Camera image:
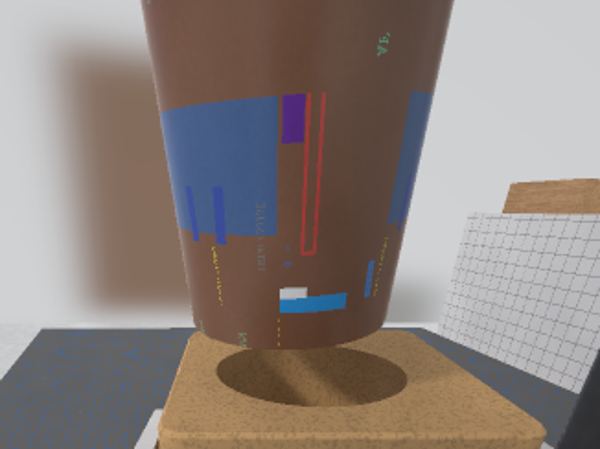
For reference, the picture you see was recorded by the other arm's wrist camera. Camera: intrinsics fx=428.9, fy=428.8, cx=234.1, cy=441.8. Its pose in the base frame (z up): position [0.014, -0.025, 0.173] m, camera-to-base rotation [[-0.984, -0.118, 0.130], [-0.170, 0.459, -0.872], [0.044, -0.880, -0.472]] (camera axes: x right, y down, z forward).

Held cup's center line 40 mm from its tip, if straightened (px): (300, 72)
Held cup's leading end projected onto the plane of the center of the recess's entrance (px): (284, 372)
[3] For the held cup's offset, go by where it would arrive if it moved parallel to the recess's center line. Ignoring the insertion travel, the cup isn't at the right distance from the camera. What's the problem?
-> It's too close to the camera.
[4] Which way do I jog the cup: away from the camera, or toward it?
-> away
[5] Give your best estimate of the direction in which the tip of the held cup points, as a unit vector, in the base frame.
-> [-0.07, -0.12, -0.99]
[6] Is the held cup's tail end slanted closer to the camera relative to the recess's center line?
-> Yes
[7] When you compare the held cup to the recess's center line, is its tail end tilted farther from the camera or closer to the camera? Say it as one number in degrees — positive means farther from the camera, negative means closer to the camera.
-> -6
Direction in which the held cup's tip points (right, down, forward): [0.05, 0.83, 0.56]
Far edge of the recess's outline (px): (308, 344)
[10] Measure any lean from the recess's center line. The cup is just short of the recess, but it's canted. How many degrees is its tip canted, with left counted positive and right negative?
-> -2°
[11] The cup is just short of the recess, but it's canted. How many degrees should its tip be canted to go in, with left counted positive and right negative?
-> +2°
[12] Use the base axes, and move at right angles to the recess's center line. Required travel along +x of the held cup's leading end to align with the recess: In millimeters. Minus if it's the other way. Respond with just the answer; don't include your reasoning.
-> -6
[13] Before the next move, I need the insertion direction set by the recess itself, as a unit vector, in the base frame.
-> [-0.04, -0.01, -1.00]
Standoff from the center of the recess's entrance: 13 mm
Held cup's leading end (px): (287, 313)
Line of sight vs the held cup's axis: 72 deg
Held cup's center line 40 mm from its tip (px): (292, 67)
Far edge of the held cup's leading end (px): (290, 288)
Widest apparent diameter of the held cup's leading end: 191 px
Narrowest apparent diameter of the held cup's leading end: 61 px
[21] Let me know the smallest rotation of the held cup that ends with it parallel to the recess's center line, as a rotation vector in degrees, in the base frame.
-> [6, -2, 0]
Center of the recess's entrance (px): (309, 369)
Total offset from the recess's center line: 6 mm
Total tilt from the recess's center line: 6 deg
